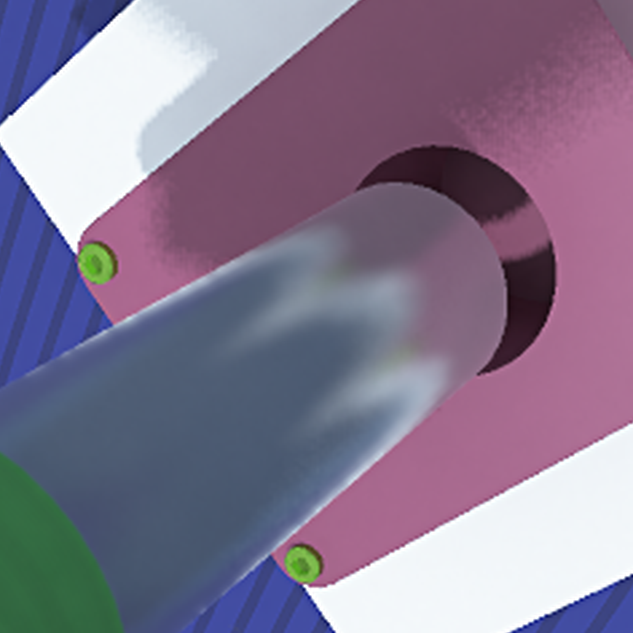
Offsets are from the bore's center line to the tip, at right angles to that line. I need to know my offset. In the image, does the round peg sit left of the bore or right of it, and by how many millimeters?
Right of it, 0.7 mm

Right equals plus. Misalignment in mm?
0.7 mm

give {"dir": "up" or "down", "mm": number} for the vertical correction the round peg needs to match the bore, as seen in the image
{"dir": "down", "mm": 0.7}

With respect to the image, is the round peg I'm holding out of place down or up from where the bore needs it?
up
